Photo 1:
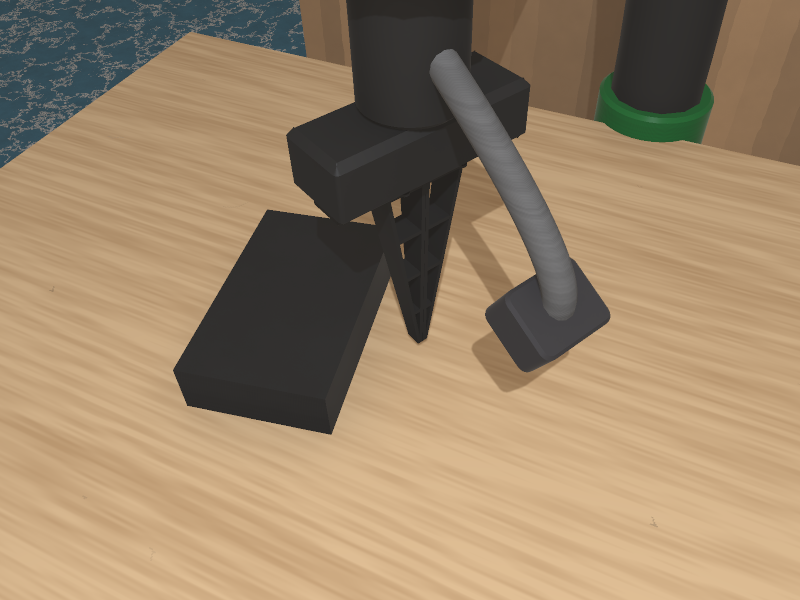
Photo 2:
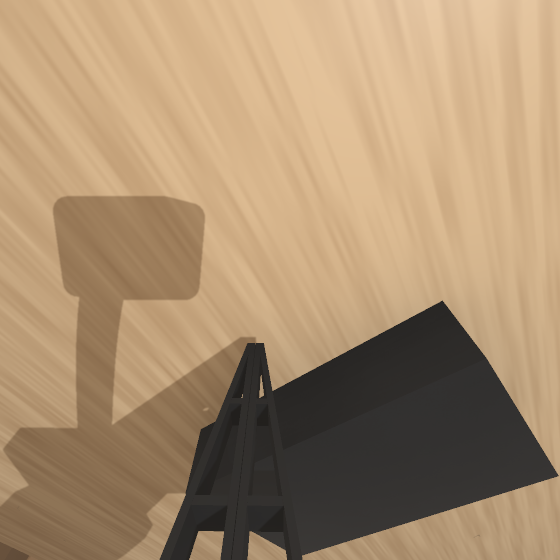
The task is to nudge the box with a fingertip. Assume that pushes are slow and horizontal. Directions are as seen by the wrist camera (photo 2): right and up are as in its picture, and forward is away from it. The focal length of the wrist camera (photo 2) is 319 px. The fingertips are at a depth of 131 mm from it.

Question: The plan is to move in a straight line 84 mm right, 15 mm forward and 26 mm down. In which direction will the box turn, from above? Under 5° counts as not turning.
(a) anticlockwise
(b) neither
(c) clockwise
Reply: c

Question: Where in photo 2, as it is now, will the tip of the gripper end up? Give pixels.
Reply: [442, 400]
